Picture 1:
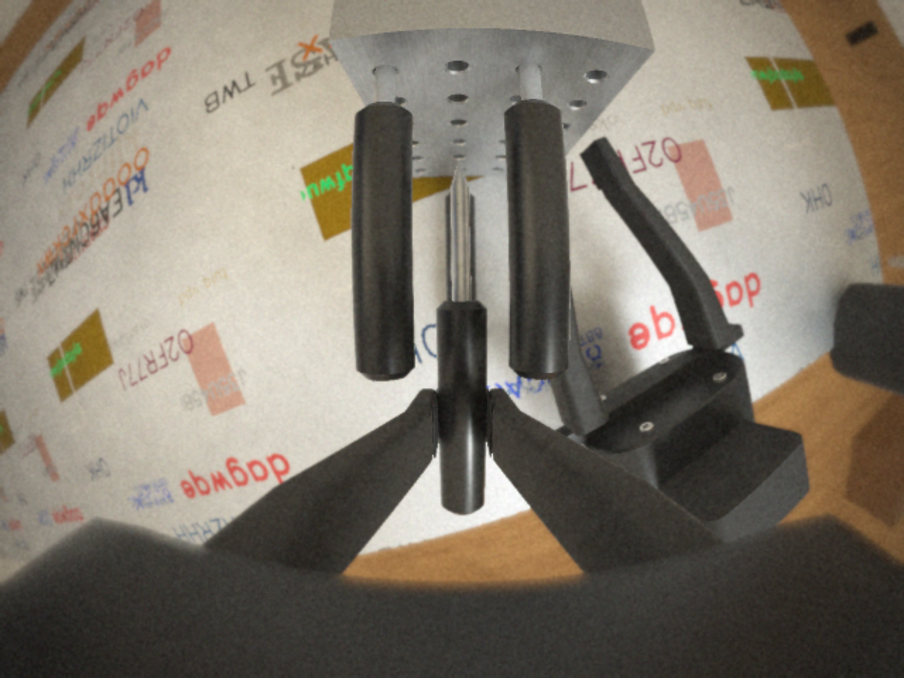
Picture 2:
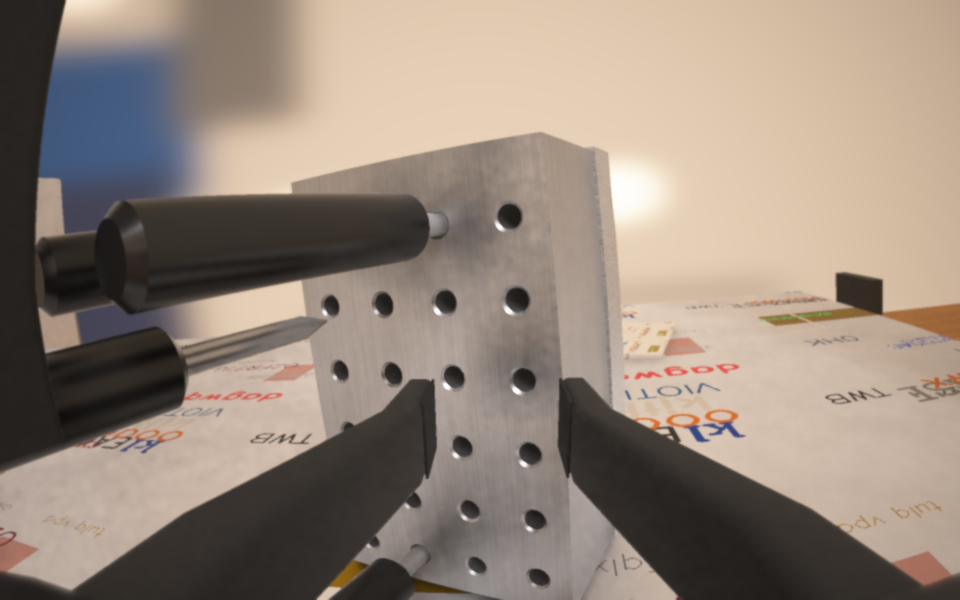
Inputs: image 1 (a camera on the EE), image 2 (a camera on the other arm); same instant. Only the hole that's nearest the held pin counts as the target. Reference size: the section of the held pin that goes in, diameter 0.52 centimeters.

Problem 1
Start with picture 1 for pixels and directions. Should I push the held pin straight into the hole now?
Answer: Yes. It's lined up and straight, so guide it straight in.
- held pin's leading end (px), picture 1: (459, 162)
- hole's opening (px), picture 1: (457, 99)
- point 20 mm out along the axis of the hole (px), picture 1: (459, 161)
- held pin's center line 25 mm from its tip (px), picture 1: (460, 250)
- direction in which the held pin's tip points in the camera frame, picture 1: [-0.01, -0.99, -0.14]
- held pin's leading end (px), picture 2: (326, 320)
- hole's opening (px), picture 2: (382, 304)
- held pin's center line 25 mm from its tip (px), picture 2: (235, 347)
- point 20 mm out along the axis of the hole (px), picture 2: (327, 320)
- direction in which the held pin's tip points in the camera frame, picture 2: [0.45, -0.17, 0.88]
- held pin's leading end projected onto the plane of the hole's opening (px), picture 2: (382, 305)
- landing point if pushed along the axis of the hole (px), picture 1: (458, 99)
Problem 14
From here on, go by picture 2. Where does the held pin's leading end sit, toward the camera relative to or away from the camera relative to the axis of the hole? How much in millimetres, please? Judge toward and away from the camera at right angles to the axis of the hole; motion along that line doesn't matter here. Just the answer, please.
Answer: 0.0 mm
